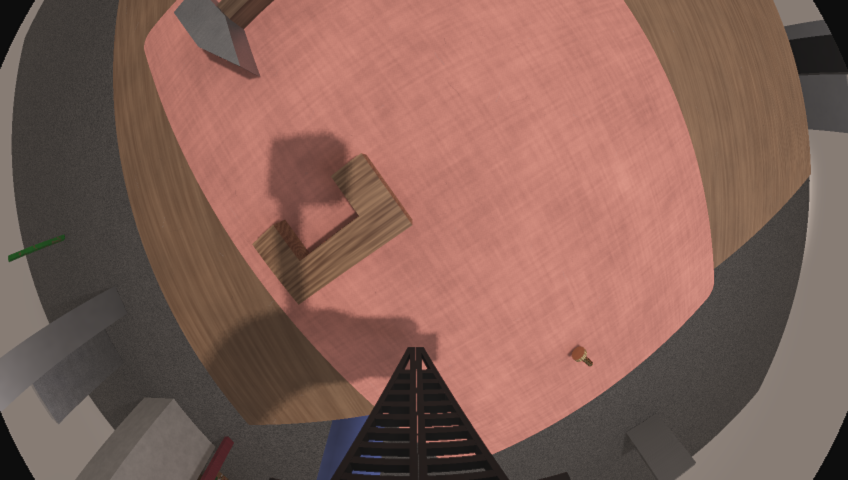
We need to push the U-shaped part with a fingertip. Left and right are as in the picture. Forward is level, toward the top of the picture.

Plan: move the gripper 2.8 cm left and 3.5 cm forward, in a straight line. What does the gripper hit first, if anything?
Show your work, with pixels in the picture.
Path of the gripper's tip: (415, 349) to (365, 299)
Height above the table: 1.2 cm to 1.2 cm
Nothing is in the way.
Answer: Nothing

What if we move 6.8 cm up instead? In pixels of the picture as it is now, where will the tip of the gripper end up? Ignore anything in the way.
(417, 437)

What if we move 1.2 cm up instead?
(415, 361)

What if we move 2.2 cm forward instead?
(415, 320)

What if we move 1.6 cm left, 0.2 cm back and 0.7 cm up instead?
(388, 358)

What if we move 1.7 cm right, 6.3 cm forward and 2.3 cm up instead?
(451, 265)
